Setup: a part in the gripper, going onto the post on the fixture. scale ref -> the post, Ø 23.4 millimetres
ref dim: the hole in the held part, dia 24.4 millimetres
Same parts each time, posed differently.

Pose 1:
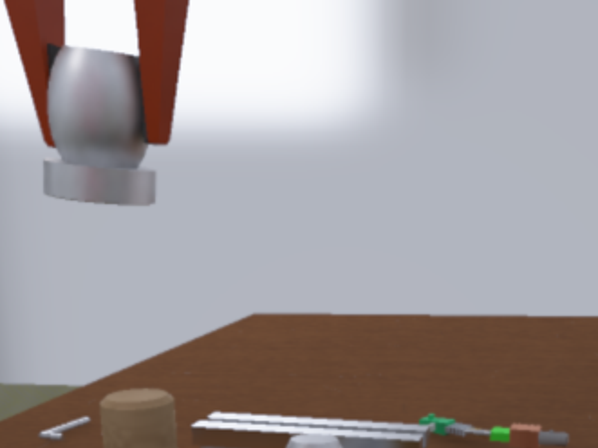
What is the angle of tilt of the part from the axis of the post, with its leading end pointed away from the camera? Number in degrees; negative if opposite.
6
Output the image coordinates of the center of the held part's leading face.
(100, 198)
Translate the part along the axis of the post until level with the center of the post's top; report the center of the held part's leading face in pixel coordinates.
(117, 394)
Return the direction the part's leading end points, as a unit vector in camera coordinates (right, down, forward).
[-0.11, 0.94, 0.33]
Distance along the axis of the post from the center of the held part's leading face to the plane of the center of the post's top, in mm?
61.4 mm

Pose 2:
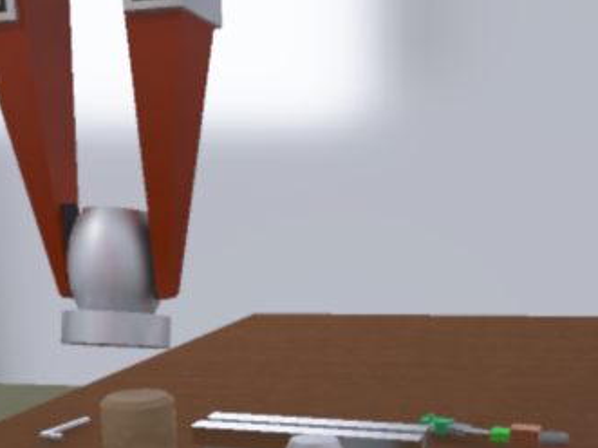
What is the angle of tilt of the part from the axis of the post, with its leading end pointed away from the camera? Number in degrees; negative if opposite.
-10
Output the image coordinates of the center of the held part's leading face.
(116, 346)
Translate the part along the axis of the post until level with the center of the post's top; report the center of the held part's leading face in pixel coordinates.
(121, 399)
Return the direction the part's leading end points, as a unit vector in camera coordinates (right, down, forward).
[-0.04, 1.00, 0.06]
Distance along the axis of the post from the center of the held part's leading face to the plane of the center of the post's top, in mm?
17.0 mm
